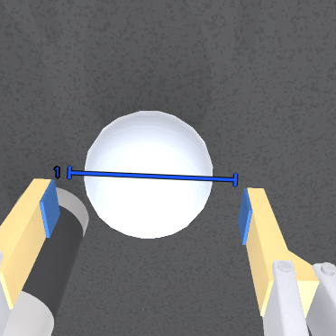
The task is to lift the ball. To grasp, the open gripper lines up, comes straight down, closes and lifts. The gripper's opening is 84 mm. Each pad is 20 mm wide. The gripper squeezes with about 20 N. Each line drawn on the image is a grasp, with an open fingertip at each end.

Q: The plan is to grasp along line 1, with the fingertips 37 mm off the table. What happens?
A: It's held firmly, and lifts cleanly.
